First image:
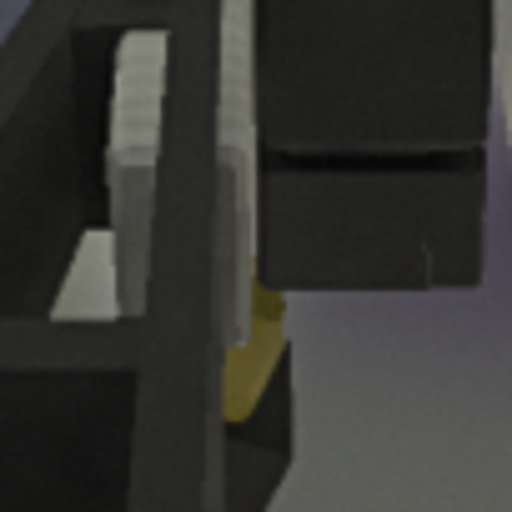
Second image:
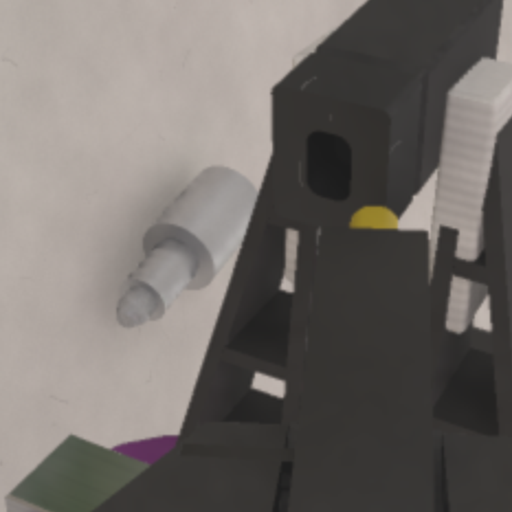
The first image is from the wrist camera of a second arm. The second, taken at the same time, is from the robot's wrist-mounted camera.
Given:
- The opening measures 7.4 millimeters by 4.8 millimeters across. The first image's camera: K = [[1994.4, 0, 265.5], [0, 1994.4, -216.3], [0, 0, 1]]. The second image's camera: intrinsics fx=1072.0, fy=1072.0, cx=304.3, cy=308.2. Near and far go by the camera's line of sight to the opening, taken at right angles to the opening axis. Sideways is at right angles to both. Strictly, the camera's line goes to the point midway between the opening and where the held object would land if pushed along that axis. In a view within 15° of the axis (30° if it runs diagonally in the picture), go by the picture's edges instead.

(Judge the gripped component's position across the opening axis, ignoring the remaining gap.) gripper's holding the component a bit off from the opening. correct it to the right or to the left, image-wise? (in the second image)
to the left
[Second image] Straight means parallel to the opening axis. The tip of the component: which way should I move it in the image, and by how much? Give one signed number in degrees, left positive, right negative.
-19°
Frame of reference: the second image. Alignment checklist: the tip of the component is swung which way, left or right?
left
